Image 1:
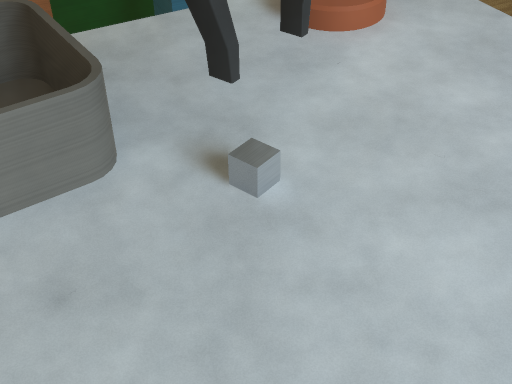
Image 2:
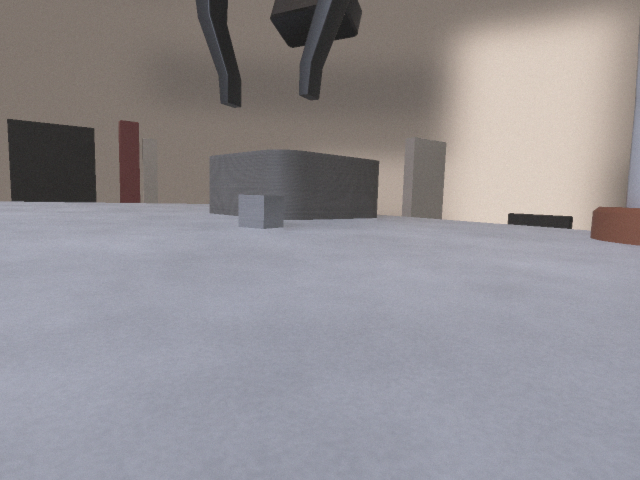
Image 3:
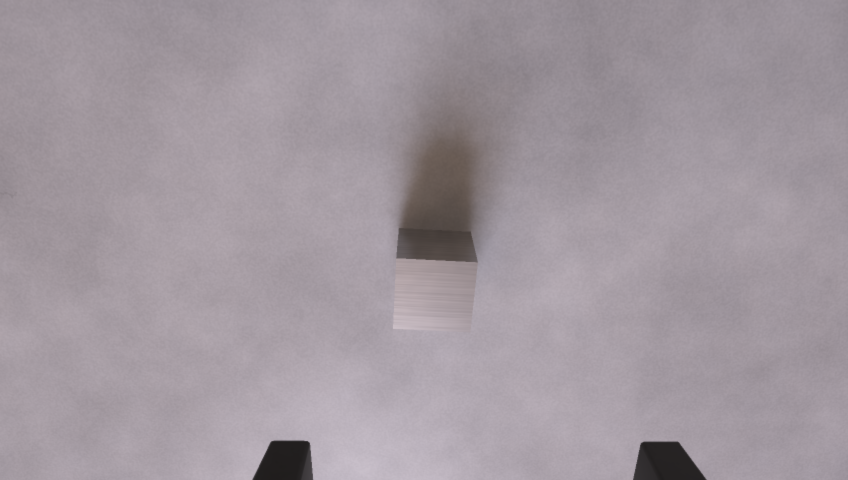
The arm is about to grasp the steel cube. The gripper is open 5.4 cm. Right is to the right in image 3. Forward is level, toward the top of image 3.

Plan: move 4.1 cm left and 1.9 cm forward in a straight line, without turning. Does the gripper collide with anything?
No.
